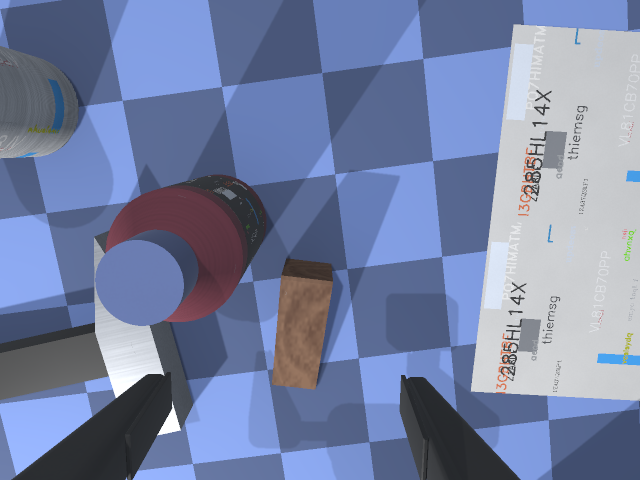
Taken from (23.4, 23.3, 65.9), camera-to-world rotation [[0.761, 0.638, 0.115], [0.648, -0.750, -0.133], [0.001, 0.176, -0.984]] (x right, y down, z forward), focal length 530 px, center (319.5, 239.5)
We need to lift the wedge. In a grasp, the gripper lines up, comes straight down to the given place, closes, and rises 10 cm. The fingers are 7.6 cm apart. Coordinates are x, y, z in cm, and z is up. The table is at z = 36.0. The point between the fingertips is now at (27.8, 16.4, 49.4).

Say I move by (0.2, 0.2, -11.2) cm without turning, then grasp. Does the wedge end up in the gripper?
Yes.

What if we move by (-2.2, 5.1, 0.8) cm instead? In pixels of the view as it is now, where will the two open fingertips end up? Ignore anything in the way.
(210, 235) and (462, 238)

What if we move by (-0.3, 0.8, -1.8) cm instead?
(190, 347) and (399, 350)

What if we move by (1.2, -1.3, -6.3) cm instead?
(212, 364) and (379, 366)

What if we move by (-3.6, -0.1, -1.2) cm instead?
(98, 314) and (316, 316)

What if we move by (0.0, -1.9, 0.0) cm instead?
(138, 429) and (362, 431)

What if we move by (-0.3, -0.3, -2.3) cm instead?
(177, 362) and (379, 364)

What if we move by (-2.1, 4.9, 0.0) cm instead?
(212, 239) and (453, 242)

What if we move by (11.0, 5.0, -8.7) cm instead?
(452, 373) and (602, 375)
